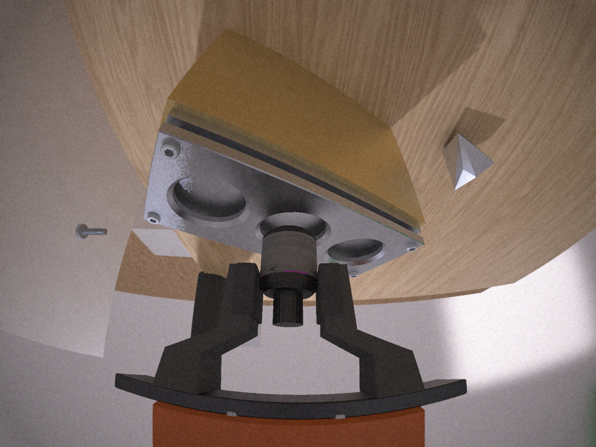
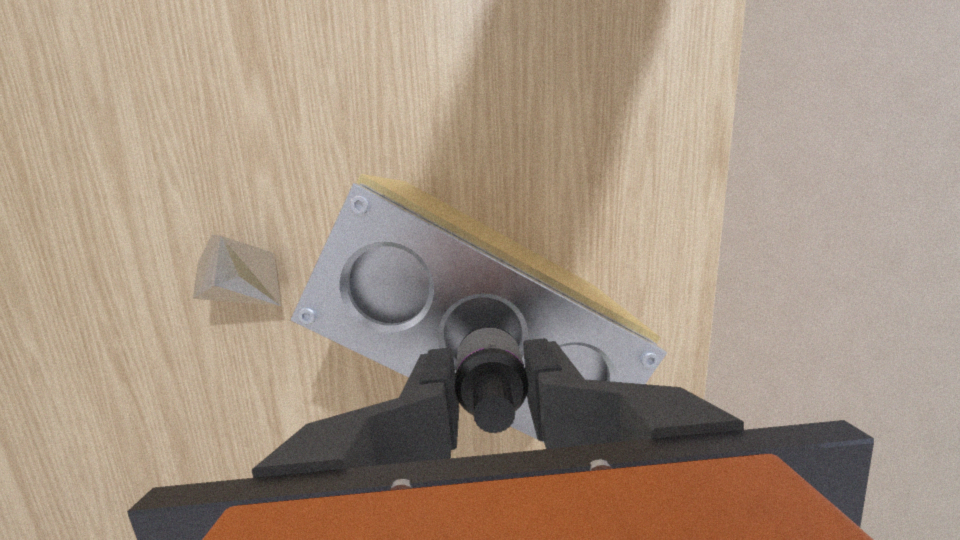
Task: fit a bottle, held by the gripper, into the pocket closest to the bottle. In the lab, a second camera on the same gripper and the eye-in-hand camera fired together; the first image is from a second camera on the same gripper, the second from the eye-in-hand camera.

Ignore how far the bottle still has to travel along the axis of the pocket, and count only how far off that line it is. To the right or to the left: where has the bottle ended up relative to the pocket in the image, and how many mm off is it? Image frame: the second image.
To the right, 1.6 mm
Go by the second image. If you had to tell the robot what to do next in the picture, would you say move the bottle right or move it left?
I'd say move it left.
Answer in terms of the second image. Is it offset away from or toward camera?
Away
